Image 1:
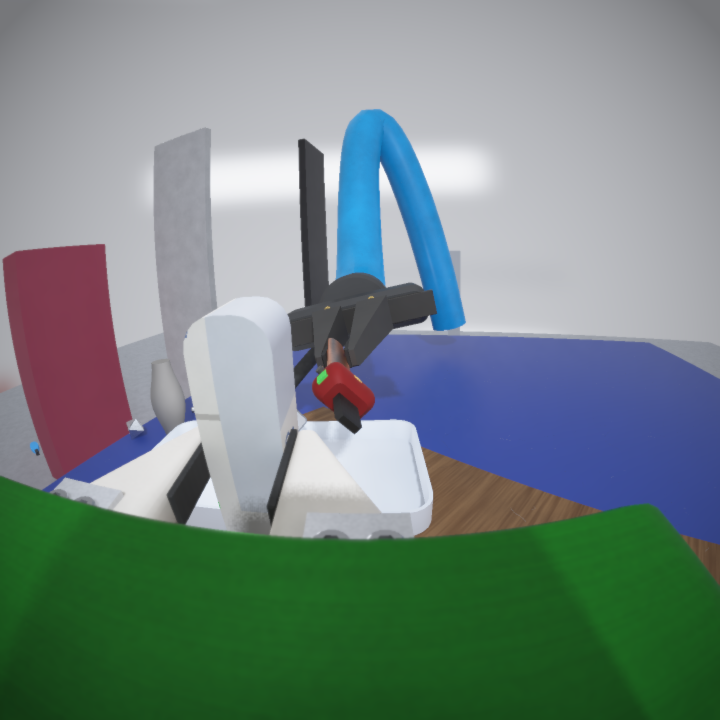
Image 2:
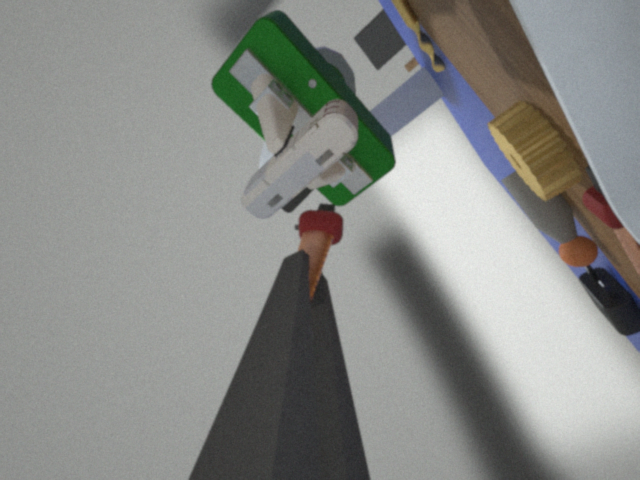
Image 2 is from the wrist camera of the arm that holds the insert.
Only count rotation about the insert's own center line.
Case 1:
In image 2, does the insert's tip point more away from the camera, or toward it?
away
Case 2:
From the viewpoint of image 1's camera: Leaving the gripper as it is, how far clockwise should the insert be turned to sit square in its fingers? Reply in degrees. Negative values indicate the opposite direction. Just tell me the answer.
31
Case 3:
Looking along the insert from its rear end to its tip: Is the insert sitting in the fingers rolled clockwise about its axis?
yes
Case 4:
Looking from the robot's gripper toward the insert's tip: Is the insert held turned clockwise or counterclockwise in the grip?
clockwise
